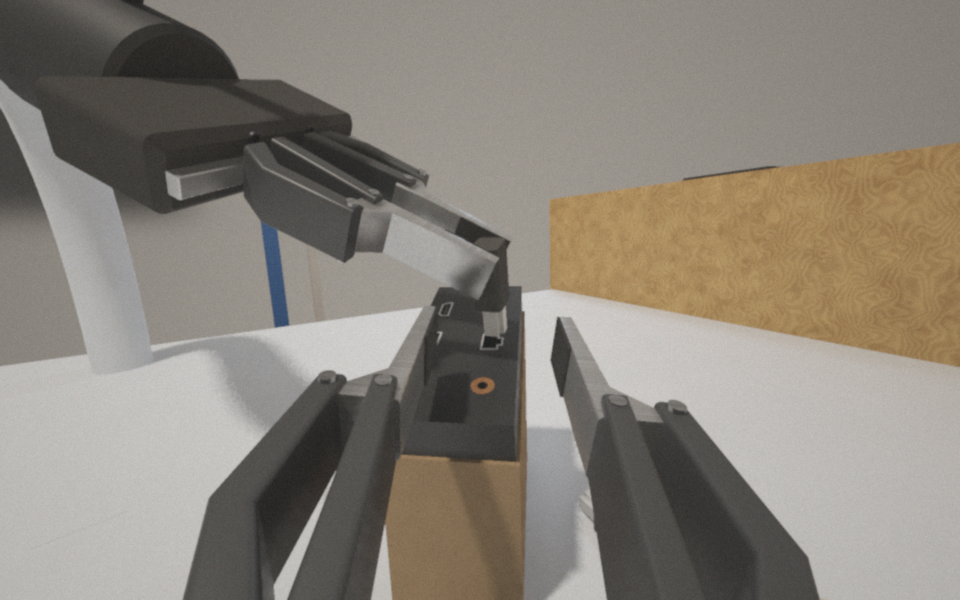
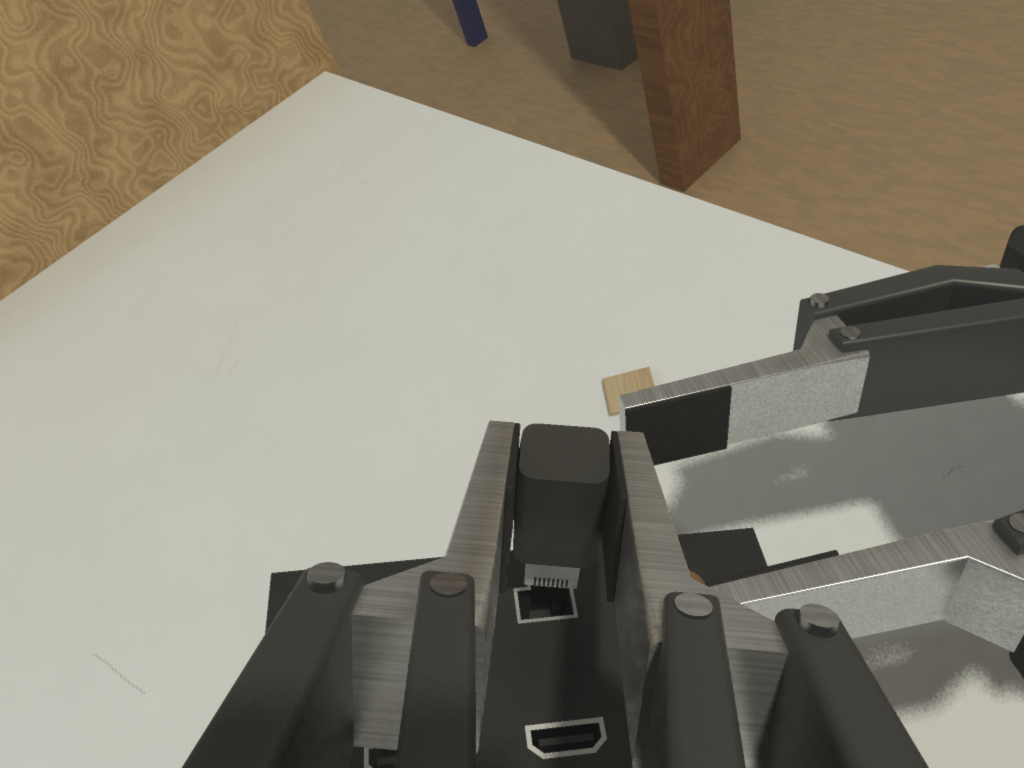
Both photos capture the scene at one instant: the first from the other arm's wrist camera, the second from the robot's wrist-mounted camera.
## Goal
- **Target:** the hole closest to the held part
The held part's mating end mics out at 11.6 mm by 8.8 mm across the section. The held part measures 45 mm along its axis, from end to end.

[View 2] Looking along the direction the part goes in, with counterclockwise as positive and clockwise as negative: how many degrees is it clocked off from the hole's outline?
-11°

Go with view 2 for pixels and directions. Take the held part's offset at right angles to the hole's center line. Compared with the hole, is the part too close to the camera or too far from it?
Too far
